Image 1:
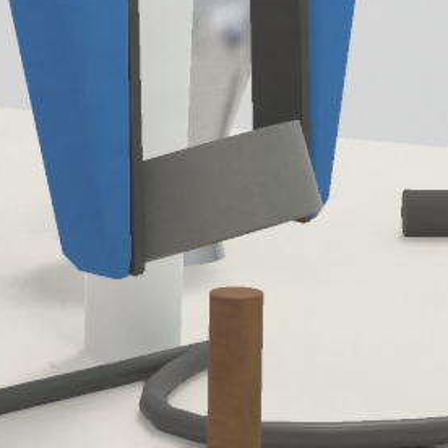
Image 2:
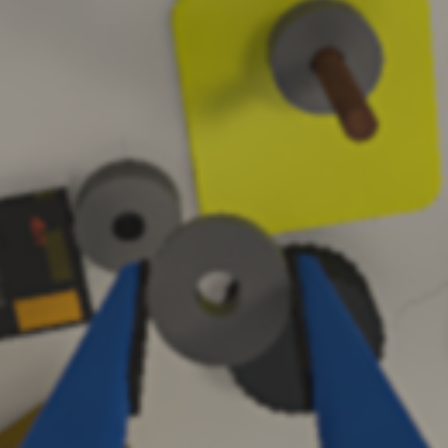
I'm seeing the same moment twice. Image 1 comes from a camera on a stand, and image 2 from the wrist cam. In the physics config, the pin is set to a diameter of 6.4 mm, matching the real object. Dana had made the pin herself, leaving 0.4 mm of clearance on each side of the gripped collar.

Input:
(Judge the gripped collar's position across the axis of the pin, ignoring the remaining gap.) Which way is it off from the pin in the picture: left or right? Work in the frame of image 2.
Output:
Left

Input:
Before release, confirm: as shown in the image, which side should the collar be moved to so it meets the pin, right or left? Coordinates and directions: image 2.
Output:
Right

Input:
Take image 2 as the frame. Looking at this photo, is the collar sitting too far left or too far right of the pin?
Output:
It's sitting too far left.

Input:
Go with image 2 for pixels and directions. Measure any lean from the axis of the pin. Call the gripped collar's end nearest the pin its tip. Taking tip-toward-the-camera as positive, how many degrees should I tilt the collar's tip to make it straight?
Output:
19 degrees

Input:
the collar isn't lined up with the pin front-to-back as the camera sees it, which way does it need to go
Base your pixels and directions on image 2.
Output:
forward, toward the camera

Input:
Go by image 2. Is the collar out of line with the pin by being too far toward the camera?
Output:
No
